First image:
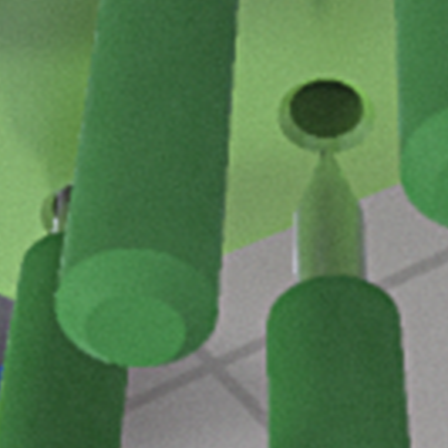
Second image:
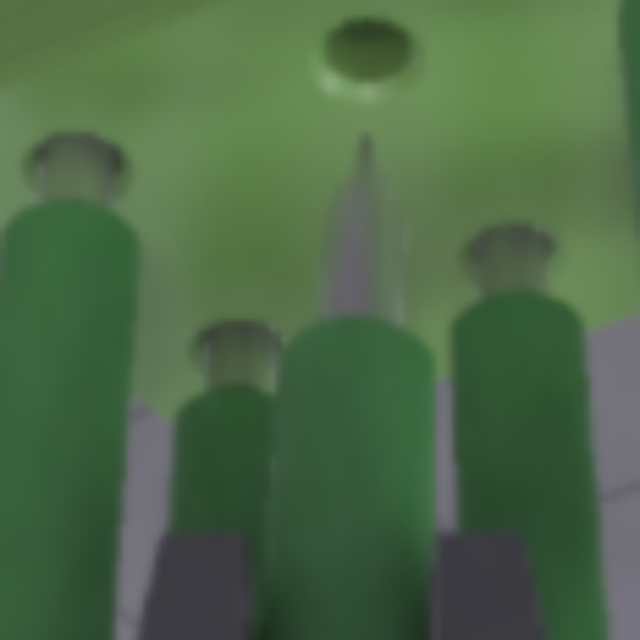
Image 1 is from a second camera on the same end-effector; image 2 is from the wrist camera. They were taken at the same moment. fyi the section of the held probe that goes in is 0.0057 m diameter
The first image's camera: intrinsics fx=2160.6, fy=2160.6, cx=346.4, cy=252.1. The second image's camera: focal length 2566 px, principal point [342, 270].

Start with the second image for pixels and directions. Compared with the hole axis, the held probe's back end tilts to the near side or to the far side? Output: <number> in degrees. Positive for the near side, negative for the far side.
0

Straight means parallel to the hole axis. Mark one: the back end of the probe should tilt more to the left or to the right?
right

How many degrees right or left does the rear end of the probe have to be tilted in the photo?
2° right.

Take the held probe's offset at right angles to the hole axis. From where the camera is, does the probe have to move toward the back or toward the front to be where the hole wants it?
front
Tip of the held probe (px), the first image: [326, 152]
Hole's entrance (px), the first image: [326, 115]
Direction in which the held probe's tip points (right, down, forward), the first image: [-0.03, -0.67, 0.74]
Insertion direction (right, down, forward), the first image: [0.00, -0.66, 0.75]
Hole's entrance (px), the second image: [366, 60]
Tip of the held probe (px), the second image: [366, 137]
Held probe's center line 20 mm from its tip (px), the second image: [357, 358]
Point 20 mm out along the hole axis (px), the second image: [368, 271]
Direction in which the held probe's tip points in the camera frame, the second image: [0.03, -0.75, 0.66]
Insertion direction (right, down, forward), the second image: [0.00, -0.75, 0.66]
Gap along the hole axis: 7 mm
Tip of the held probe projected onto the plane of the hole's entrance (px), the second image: [365, 72]
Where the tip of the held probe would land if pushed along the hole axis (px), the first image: [327, 104]
